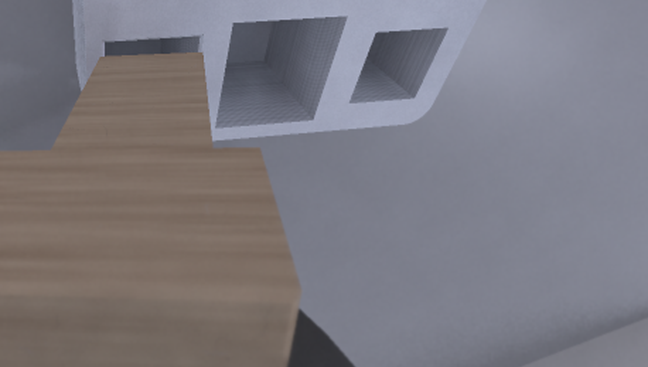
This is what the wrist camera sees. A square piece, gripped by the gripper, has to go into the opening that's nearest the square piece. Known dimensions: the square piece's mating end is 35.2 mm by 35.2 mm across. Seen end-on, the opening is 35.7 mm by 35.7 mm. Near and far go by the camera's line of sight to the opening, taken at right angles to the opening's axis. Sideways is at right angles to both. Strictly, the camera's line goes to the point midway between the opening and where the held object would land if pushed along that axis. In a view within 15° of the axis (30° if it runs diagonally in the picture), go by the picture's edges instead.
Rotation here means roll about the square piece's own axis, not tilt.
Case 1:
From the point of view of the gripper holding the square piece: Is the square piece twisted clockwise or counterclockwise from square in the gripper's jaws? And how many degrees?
0 deg
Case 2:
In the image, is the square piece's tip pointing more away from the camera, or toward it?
away
